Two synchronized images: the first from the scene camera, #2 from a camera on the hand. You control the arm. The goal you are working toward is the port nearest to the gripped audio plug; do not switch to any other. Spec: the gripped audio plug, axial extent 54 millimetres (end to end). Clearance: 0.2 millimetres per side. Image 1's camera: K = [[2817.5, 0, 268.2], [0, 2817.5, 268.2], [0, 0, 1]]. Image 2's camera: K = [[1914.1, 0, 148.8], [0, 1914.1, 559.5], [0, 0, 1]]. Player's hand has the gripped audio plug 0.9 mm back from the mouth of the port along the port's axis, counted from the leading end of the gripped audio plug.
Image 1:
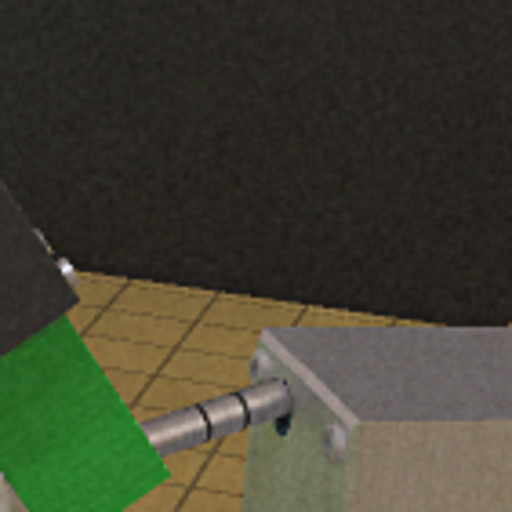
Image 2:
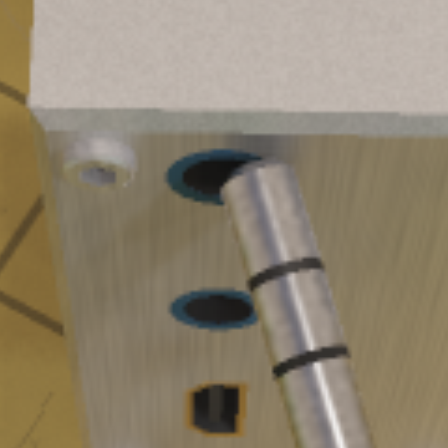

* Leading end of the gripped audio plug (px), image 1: (283, 395)
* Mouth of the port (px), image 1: (282, 407)
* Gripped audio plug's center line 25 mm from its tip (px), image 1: (156, 438)
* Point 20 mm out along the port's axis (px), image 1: (165, 409)
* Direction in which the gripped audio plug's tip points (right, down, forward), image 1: [0.81, -0.25, 0.53]
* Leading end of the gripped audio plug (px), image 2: (253, 170)
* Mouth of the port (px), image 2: (222, 177)
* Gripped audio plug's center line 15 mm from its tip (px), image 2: (304, 341)
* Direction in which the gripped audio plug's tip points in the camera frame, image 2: [-0.27, -0.96, 0.11]
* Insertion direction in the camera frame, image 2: [0.03, -0.96, 0.29]
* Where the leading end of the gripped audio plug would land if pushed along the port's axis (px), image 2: (253, 160)
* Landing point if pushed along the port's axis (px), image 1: (289, 394)
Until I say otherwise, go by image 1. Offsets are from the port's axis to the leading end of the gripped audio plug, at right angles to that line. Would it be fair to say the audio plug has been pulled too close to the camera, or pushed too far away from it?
pulled
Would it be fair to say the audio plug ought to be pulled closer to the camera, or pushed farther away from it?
pushed
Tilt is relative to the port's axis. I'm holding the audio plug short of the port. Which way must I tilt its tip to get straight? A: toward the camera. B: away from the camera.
A
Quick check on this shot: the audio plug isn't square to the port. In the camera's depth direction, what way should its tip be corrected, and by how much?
Toward the camera, 13°
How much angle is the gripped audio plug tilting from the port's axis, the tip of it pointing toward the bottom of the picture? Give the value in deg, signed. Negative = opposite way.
-15
